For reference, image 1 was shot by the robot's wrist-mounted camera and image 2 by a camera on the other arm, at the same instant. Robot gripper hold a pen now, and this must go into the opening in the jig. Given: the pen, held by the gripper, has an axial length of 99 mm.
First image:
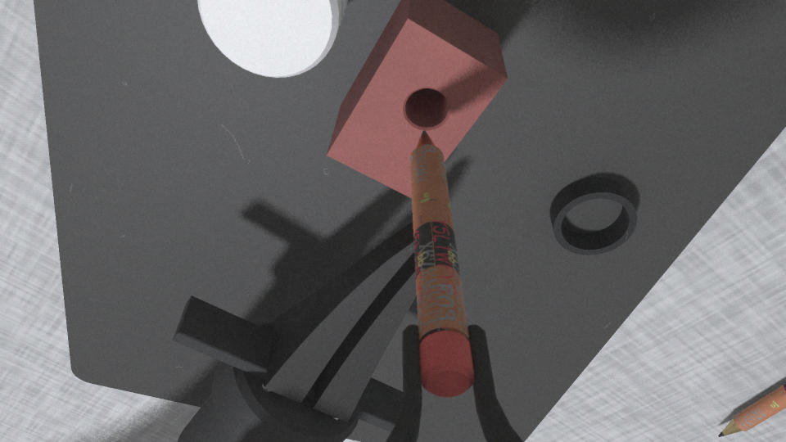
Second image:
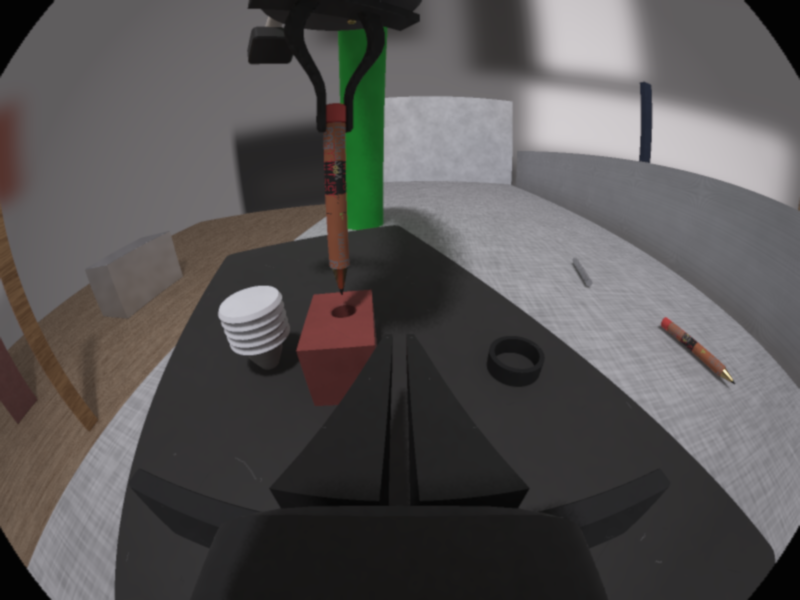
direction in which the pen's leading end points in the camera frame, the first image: [0.00, -0.62, 0.79]
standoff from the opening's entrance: 11.3 mm
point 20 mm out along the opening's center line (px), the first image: [425, 138]
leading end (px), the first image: [424, 131]
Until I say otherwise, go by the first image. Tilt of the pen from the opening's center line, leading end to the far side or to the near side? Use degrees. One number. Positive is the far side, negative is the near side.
0
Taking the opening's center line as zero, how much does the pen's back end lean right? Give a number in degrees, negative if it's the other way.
4
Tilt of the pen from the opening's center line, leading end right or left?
left
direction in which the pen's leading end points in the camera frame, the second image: [-0.01, 0.89, 0.46]
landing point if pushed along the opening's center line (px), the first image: [424, 115]
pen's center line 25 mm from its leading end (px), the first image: [428, 173]
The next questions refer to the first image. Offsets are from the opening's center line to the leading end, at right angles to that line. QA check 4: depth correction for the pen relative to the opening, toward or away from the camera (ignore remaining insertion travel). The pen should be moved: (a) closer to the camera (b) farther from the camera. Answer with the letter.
a
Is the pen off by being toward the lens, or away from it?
Away from the lens, 2.4 mm.
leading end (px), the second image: [341, 294]
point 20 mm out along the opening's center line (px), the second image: [338, 278]
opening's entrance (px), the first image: [426, 109]
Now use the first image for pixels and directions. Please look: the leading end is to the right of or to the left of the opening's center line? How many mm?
0.6 mm left
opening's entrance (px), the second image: [343, 310]
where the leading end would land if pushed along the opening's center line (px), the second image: [344, 312]
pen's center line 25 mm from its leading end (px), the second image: [338, 251]
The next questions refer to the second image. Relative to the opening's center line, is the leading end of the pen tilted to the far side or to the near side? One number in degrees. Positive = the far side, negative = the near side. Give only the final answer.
-2
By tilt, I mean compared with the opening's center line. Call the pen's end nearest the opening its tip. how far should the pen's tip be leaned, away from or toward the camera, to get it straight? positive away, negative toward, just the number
+2°
